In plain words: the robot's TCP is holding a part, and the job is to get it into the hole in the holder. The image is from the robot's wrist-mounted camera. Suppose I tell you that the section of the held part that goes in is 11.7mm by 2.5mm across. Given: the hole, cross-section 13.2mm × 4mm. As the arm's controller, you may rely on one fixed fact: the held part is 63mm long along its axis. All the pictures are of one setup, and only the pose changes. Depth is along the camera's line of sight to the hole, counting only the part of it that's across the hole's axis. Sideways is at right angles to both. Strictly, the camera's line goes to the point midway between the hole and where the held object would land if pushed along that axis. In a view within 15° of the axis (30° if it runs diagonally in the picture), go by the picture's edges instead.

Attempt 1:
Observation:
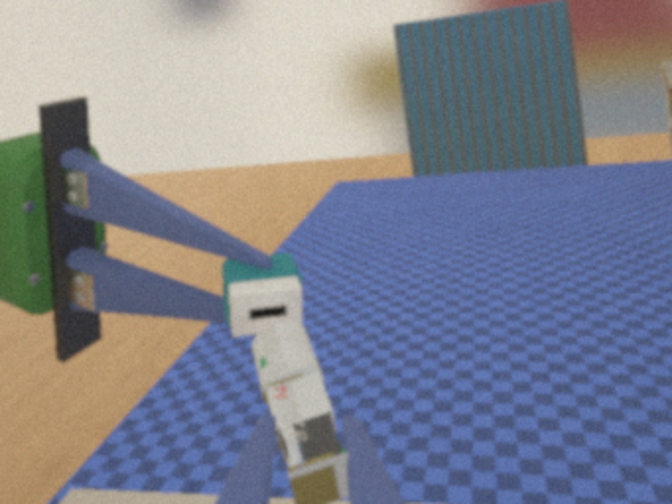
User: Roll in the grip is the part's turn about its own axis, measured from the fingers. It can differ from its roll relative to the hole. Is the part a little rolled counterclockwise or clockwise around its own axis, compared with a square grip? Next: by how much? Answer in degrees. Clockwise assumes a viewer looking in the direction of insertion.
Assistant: 11° counterclockwise

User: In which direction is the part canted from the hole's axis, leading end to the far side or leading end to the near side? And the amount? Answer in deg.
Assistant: 1° to the far side

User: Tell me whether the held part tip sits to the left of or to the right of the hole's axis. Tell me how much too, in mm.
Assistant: 1.1 mm right

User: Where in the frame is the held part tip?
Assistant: (275, 326)

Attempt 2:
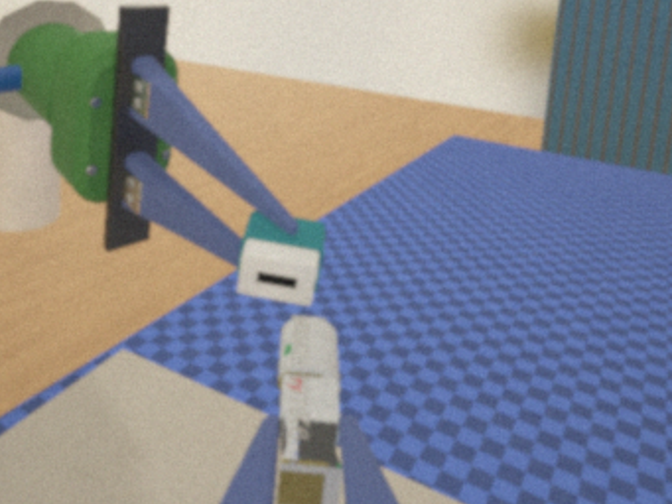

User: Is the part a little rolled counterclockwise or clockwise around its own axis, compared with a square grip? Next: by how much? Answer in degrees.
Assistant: 5° clockwise

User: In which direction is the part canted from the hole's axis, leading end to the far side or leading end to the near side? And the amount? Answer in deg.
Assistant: 7° to the far side

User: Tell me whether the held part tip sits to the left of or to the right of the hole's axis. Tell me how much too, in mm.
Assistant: 12.2 mm right

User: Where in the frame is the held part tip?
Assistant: (309, 319)

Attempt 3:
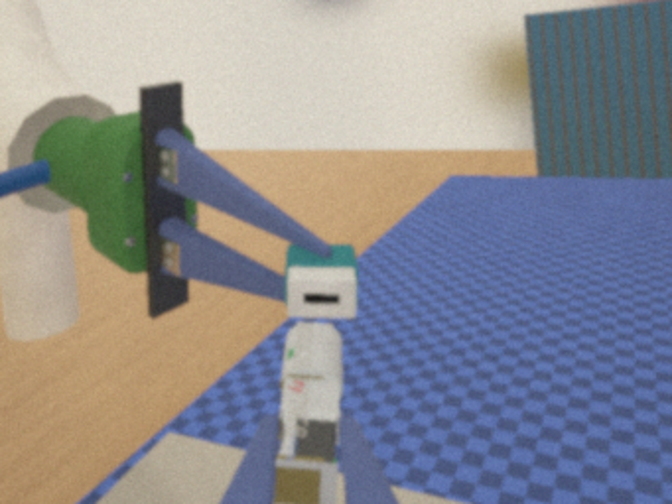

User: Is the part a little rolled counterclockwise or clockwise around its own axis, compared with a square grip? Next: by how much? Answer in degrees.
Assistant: 2° clockwise

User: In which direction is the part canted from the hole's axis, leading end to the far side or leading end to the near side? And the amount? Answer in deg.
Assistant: 3° to the far side

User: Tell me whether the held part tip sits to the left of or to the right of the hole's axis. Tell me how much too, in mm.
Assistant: 2.7 mm left

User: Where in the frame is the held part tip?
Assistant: (314, 326)

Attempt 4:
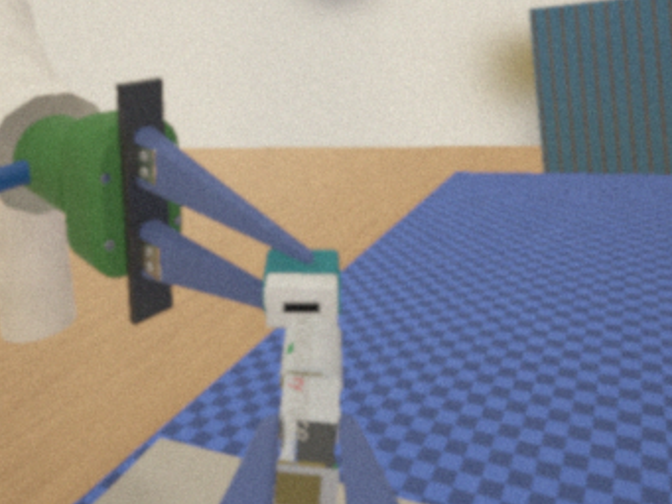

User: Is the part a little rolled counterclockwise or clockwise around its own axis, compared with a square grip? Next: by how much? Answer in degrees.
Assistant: 4° clockwise

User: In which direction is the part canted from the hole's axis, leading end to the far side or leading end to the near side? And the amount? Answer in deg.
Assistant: 1° to the near side

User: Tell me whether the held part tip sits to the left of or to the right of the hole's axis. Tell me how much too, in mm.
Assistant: 4.2 mm right

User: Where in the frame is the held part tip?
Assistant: (314, 318)

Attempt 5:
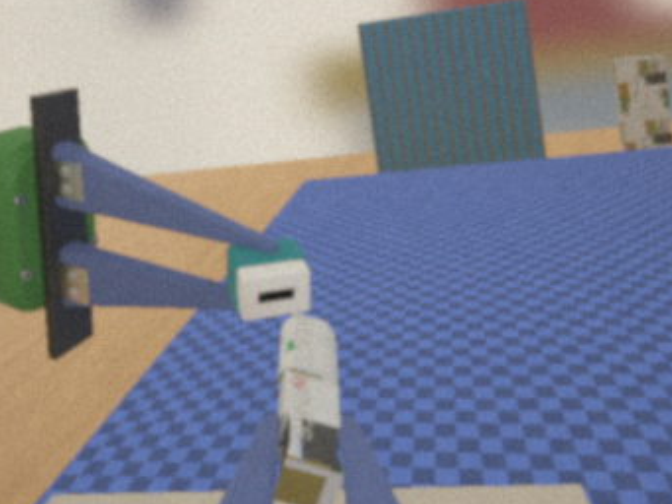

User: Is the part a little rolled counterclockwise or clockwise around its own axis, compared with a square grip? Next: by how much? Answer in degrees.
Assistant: 17° clockwise

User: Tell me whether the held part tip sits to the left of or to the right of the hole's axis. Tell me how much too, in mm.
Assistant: 5.7 mm right

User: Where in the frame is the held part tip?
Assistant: (308, 319)

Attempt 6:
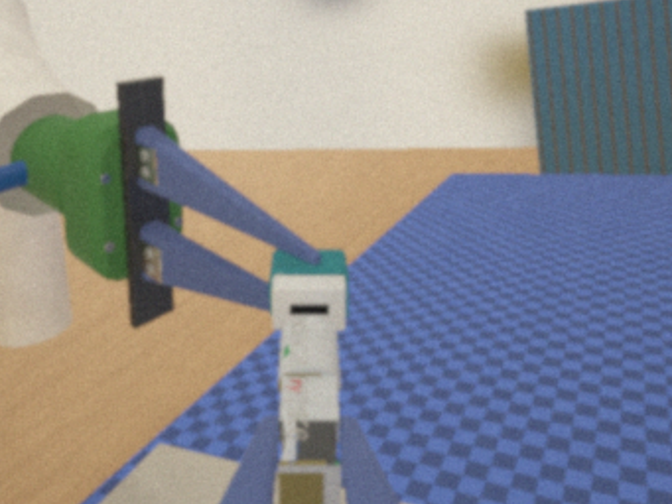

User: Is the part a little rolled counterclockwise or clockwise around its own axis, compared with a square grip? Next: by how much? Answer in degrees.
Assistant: 0°

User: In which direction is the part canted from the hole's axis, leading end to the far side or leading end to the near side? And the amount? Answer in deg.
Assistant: 0°

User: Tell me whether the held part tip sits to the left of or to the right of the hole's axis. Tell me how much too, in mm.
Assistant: 0.0 mm

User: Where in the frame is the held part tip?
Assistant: (309, 319)

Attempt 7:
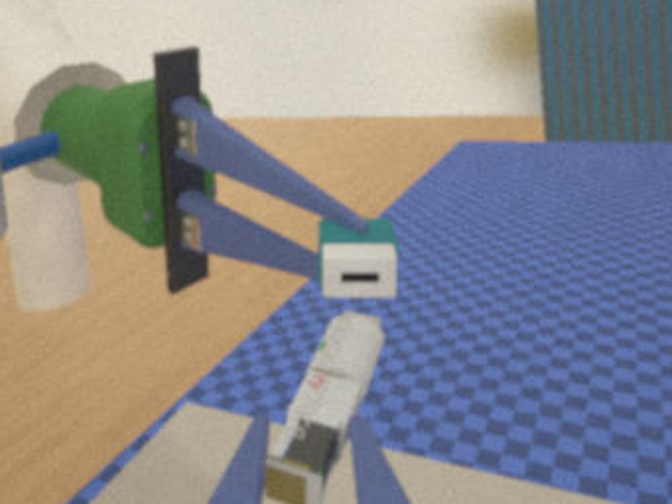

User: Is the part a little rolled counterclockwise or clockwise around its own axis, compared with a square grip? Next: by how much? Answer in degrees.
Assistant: 0°

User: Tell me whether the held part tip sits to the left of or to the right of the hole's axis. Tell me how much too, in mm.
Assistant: 1.1 mm left

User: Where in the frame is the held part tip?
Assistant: (362, 317)

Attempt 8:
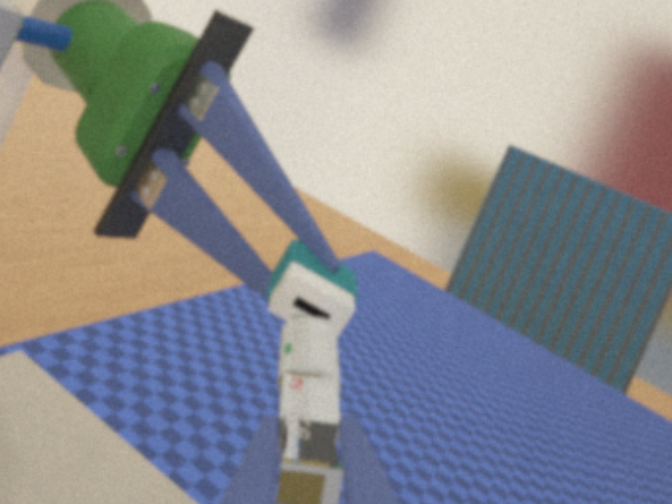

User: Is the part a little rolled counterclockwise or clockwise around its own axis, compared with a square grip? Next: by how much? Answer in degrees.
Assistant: 8° clockwise

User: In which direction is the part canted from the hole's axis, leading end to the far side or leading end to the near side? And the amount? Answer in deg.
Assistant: 3° to the near side

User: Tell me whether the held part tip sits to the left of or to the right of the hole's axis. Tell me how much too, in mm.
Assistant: 0.7 mm left

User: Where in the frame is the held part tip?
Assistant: (308, 319)
